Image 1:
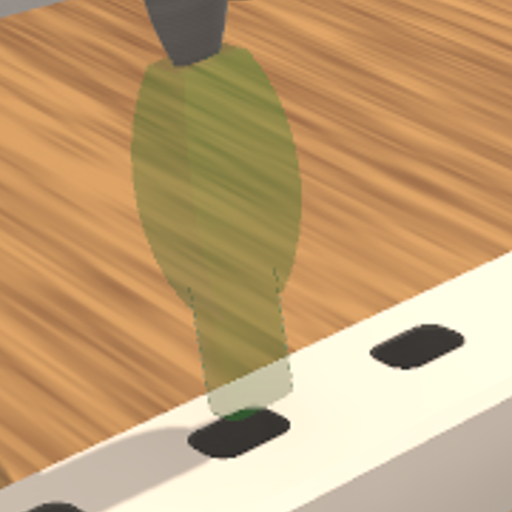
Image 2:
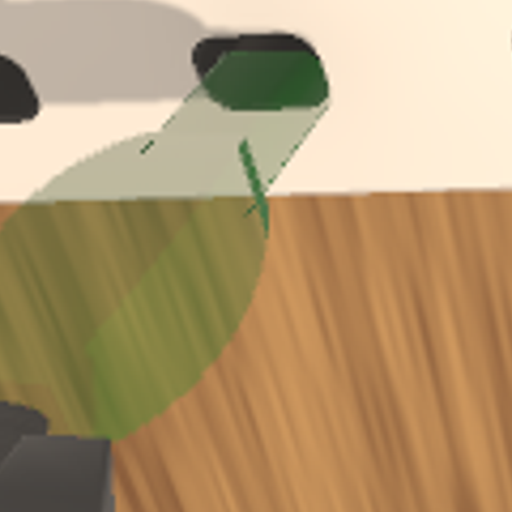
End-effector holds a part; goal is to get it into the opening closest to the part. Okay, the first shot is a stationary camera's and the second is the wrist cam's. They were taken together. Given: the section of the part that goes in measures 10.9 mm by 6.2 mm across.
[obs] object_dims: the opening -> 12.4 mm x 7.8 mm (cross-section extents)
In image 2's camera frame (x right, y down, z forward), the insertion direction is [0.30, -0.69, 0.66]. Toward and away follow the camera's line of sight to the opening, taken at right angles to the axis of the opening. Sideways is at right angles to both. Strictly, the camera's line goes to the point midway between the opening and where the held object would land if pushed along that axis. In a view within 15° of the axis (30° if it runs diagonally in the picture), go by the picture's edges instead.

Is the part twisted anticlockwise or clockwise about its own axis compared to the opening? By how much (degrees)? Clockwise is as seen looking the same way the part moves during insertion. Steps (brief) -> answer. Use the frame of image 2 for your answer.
Across its tip, its midline runs from [268, 50] to [285, 106]
Matched to the opening, that would run from [267, 50] to [286, 106]
So it's rolled about 1° clockwise
=> clockwise, 1 degree
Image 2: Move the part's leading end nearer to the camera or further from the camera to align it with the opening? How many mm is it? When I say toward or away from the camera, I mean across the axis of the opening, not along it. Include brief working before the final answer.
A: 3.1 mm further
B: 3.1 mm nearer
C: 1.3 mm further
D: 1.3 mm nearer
Image 2: tip at [277, 78], opening at [260, 73]
Image 1: tip at [251, 400], opening at [239, 432]
Let g be the gap along the axis, d the offset away from image 2's camera, and s the offset to the right in image 2
s ≈ 1.6 mm
In image 2 it looks -0.3 mm out along the axis: 0.68 g + 0.73 d - 0.01 s = -0.3
In image 1 it looks 4.0 mm out along the axis: 0.87 g - 0.5 d - 0.02 s = 4.0
Solving: g = 2.9 mm, d = -3.1 mm
=> A
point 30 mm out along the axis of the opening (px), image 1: [229, 213]
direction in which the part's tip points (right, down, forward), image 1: [0.13, 0.91, 0.40]
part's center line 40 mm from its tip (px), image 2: [53, 363]
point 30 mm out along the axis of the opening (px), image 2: [133, 292]
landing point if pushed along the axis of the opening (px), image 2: [287, 60]
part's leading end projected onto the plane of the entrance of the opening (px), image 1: [252, 419]
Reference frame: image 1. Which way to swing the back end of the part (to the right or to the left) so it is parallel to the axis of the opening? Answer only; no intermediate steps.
right
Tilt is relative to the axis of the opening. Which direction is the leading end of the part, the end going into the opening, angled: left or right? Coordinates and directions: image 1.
right
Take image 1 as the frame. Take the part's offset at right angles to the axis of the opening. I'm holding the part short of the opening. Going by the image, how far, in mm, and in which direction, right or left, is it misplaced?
1.7 mm, right
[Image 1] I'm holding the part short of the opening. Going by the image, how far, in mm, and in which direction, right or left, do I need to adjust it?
1.7 mm, left
